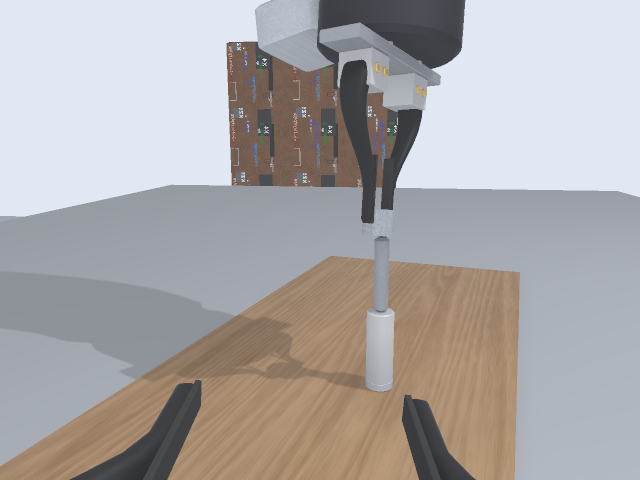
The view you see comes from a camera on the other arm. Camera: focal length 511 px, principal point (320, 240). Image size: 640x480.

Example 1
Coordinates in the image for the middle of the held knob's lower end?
(377, 235)

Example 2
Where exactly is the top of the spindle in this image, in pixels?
(382, 237)

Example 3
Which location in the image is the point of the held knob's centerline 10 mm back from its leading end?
(378, 216)

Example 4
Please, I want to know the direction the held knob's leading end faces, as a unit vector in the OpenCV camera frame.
[-0.06, 1.00, 0.06]

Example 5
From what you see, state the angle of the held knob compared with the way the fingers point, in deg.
0°

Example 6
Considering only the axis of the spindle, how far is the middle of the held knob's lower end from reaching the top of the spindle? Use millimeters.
1.5 mm

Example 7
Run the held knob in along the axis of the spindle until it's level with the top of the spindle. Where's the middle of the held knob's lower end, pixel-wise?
(377, 237)

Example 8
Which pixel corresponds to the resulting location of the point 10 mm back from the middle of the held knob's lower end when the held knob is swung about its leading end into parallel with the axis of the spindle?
(377, 216)

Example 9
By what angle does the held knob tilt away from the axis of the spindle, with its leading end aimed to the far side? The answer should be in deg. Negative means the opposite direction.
-9

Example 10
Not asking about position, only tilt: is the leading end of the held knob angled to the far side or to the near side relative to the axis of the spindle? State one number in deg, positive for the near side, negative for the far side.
9

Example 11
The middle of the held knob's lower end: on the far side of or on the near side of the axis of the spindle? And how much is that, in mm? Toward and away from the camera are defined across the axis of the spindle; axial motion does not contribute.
Can't tell exactly from this view: somewhere between 5.0 mm to the near side and 7.0 mm to the far side. A closer look or another angle would help.
